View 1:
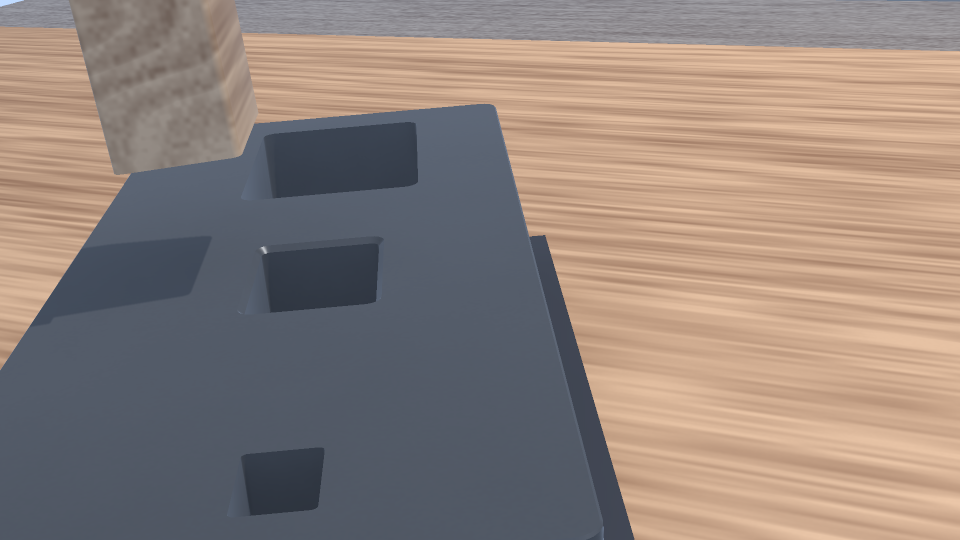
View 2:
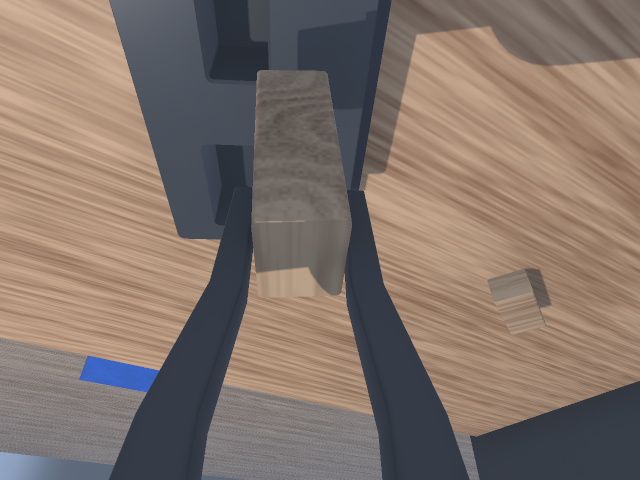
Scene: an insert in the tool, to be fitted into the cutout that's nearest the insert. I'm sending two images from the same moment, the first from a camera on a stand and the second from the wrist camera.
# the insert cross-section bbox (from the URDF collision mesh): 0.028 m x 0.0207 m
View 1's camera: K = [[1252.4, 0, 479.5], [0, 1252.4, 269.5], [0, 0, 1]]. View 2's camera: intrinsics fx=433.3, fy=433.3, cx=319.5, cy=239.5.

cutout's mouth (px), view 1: (314, 272)
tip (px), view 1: (190, 141)
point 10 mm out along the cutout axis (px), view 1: (307, 216)
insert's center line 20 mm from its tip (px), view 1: (162, 24)
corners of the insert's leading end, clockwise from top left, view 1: (145, 127), (259, 110), (241, 156), (112, 176)
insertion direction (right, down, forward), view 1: [0.07, 0.92, 0.38]
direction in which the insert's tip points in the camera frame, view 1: [0.14, 0.91, 0.38]
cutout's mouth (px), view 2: (235, 41)
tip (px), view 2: (292, 112)
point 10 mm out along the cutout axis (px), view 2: (231, 57)
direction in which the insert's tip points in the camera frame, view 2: [-0.07, -0.76, 0.64]
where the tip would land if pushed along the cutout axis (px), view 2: (294, 76)
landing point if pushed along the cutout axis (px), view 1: (210, 258)
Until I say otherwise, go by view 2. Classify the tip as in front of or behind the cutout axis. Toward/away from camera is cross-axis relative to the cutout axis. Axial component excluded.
behind
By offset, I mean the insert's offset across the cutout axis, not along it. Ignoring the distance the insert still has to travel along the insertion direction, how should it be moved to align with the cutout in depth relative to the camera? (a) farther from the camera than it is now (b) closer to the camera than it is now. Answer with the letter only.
b
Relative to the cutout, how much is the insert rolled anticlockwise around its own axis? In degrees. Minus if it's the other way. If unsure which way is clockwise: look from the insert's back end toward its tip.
0
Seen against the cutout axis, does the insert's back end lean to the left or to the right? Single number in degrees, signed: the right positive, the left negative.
3
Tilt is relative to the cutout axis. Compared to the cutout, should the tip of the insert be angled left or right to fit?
Right.
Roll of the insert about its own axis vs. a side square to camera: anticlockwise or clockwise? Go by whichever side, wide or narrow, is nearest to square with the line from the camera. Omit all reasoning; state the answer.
clockwise
